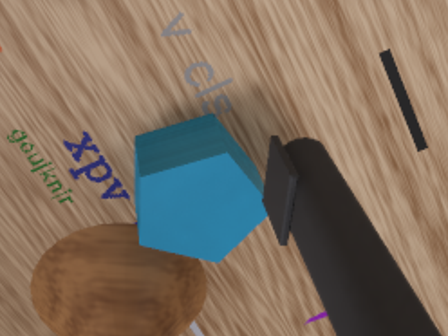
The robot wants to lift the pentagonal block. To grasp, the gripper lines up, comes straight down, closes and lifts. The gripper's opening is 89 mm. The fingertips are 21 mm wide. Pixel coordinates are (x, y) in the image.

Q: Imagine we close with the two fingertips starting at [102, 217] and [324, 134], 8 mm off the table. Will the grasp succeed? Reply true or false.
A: true
